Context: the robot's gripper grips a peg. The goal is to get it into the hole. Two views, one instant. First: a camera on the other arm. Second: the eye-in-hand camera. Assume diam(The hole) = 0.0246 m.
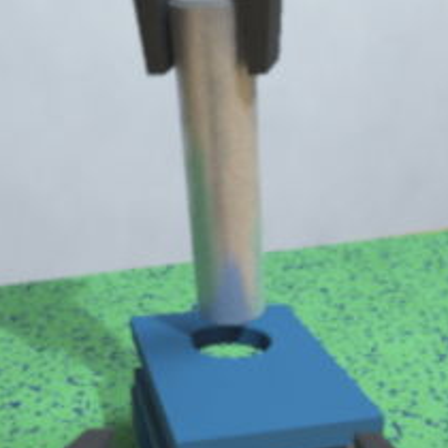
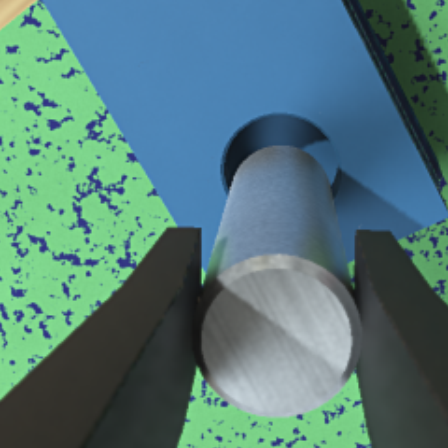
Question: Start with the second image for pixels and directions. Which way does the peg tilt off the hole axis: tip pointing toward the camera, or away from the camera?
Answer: away

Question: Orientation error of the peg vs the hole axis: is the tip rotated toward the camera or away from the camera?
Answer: away

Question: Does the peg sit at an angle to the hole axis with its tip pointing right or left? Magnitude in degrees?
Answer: left, 0.9 degrees

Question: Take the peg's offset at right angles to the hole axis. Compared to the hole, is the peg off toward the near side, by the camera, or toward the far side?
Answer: Toward the far side, 1.6 mm.

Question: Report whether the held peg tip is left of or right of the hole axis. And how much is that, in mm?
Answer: right, 0.5 mm
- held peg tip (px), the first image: (231, 310)
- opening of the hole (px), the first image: (230, 339)
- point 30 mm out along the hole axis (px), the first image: (232, 245)
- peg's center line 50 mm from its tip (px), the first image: (220, 147)
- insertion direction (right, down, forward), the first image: [-0.01, 0.89, 0.46]
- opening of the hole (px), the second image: (281, 171)
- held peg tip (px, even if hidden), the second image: (280, 193)
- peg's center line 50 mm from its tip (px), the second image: (278, 258)
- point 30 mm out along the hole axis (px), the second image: (274, 226)
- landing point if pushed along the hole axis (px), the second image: (282, 178)
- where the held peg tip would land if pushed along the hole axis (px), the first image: (231, 337)

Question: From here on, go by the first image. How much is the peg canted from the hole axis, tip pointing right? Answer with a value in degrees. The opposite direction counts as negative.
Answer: 3.9
